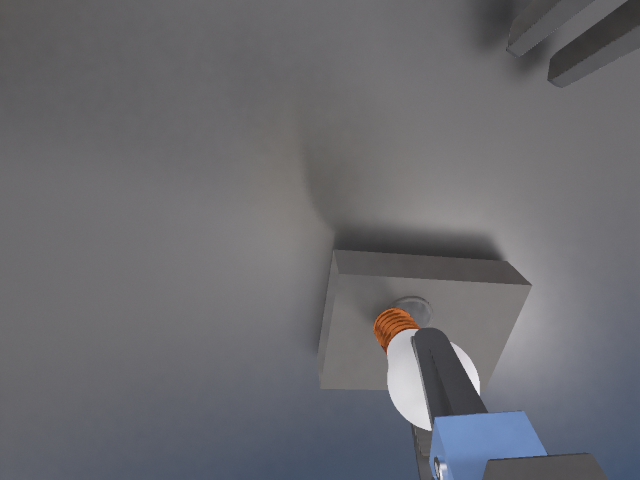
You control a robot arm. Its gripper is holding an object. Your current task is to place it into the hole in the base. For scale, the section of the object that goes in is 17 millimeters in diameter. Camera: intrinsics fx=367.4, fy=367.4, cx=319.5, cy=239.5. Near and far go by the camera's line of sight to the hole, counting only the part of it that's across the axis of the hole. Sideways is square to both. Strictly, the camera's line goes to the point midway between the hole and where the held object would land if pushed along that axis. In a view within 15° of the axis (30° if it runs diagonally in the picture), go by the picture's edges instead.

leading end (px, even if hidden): [391, 324]
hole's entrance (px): [408, 319]
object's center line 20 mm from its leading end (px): [412, 353]
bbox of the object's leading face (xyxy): [373, 308, 408, 340]
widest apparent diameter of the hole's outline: 44 px
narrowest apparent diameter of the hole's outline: 33 px
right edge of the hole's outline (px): [429, 311]
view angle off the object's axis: 38°
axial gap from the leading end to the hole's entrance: 2.4 mm
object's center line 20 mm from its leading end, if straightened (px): [405, 360]
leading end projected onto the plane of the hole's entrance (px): [390, 320]
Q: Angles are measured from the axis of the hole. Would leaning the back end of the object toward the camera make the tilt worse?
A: Yes
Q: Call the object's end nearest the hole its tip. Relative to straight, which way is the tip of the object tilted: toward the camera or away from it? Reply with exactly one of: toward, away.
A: away
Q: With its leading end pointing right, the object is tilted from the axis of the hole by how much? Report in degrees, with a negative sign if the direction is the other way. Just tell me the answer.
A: -10
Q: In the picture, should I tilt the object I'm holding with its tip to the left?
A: No
